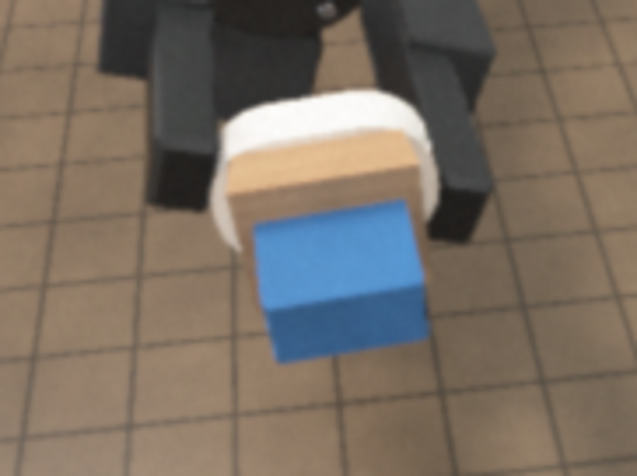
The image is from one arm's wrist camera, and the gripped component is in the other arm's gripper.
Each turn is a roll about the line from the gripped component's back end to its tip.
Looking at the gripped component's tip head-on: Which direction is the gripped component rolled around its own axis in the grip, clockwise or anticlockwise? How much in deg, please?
21 deg anticlockwise

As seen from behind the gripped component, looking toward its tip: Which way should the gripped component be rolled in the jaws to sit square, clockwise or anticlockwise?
Anticlockwise

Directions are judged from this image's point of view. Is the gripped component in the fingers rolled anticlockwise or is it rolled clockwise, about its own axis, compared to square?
Anticlockwise
